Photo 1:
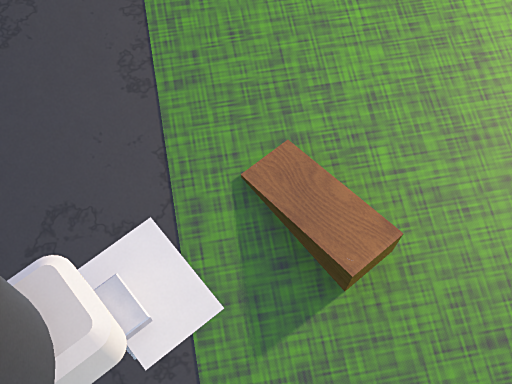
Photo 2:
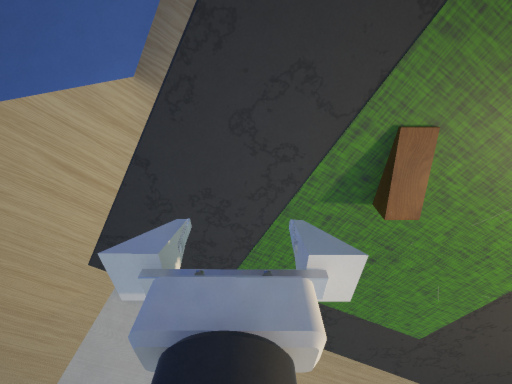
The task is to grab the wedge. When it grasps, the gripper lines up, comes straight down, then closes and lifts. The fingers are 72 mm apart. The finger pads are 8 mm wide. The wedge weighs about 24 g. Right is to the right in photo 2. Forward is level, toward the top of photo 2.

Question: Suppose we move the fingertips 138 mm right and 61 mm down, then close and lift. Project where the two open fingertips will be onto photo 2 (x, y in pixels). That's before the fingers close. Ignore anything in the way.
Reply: (349, 181) and (423, 182)

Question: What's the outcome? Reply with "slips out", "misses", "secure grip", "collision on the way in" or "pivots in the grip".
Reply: secure grip

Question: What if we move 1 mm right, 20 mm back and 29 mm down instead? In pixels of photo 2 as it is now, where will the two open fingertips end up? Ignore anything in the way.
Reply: (203, 219) and (284, 220)
